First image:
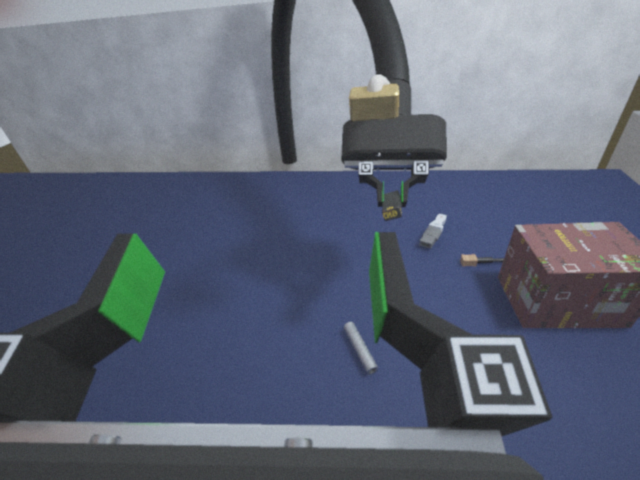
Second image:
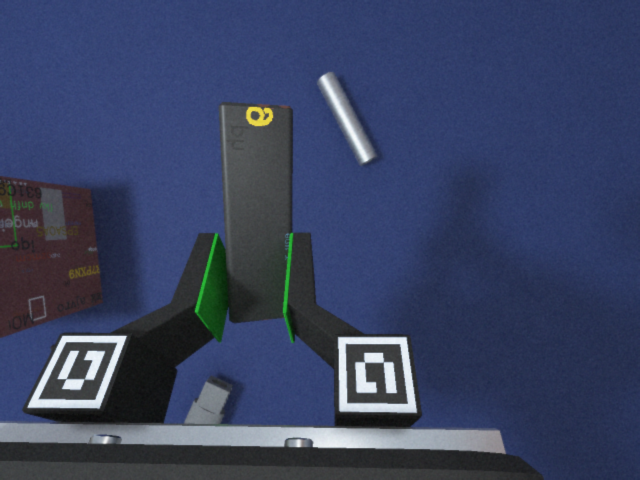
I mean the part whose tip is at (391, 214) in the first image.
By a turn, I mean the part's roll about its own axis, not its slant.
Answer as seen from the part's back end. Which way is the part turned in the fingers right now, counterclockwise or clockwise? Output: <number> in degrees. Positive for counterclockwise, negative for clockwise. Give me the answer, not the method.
-17.9
